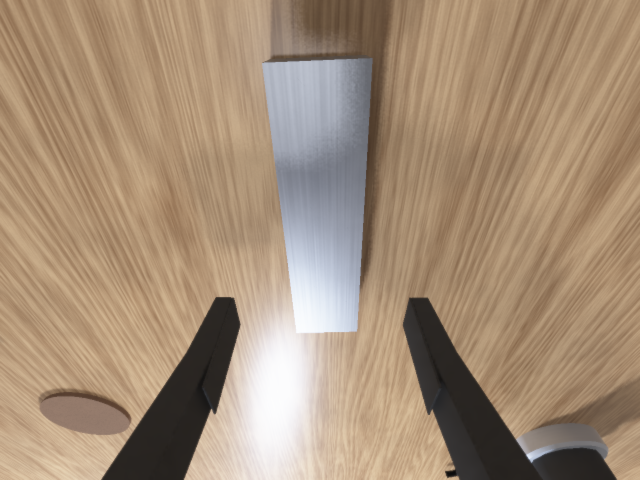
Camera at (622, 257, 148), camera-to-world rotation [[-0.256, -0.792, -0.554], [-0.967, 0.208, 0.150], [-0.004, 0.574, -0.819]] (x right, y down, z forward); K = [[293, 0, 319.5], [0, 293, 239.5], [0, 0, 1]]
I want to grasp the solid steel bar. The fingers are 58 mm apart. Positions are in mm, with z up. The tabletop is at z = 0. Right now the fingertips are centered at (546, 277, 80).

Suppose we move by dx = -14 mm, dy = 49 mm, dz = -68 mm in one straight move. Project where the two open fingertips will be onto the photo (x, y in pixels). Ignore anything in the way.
(197, 252) and (296, 252)

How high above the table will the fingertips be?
12 mm

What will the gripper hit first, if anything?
The solid steel bar
